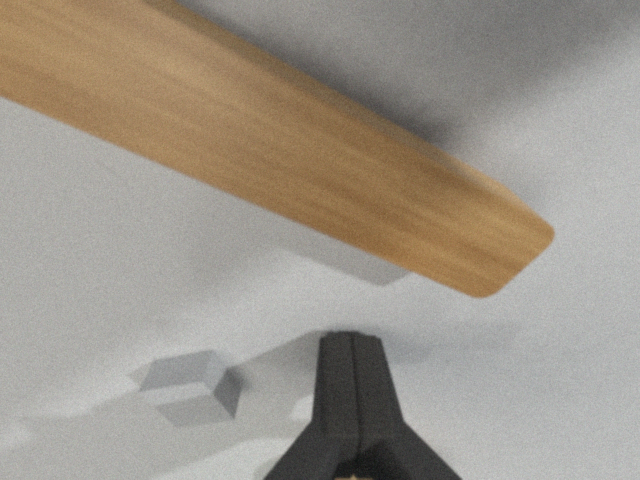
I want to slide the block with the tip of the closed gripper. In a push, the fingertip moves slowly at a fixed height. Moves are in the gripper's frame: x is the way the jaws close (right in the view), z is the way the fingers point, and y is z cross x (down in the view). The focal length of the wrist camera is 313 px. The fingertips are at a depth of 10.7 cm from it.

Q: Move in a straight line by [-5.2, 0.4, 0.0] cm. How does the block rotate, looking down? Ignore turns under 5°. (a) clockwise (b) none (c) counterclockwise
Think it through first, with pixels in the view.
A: The push goes from [348, 359] to [198, 364].
In the view, it goes mostly left.
The center of mass is at [194, 389]. Projected to the push's height, it's at [196, 384].
The push's line passes above the center of mass.
Pushing left, above the center of mass, turns it counterclockwise.
Answer: c

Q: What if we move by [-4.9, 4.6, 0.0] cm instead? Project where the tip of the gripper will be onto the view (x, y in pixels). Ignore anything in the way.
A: [227, 424]
